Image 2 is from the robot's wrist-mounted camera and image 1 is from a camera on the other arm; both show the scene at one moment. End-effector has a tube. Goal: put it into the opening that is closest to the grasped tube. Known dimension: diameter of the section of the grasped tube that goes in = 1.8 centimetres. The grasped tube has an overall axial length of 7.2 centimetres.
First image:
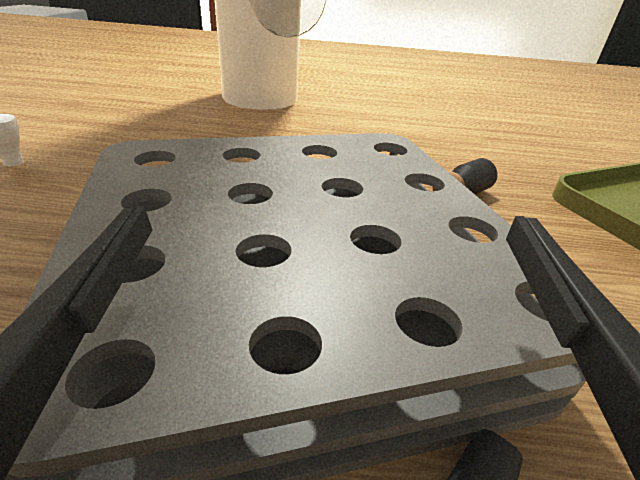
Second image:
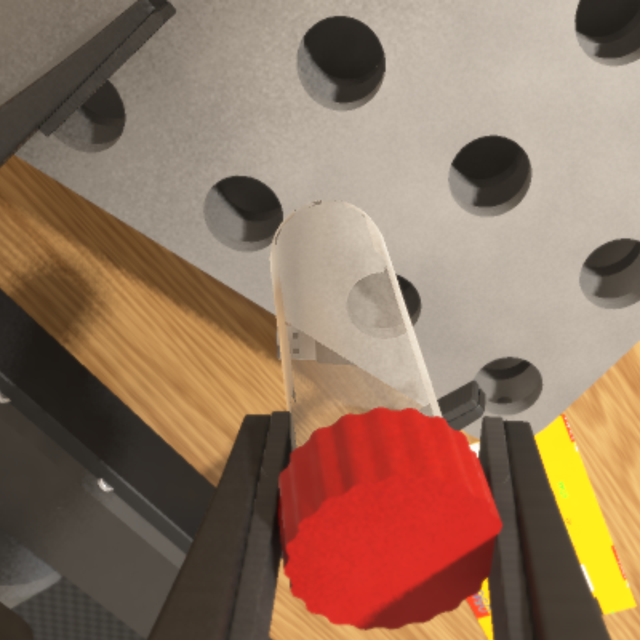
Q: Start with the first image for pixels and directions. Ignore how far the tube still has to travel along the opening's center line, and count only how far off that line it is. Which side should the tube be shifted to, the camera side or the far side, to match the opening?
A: The far side, 5 mm.

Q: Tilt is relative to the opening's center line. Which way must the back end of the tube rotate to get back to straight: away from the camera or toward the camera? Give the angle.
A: Toward the camera, 5.8°

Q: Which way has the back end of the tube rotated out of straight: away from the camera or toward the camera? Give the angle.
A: Away from the camera, 5.8°

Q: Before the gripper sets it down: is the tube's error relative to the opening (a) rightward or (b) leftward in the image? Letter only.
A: a

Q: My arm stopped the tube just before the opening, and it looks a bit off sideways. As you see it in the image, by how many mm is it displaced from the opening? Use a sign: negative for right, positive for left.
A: -6 mm

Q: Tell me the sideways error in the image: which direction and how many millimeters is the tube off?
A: Right, 6 mm

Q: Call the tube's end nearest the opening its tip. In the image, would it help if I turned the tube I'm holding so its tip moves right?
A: Yes

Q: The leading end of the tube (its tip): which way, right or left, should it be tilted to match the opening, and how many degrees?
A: Right, 8.1°

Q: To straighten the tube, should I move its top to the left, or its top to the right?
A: Top to the left
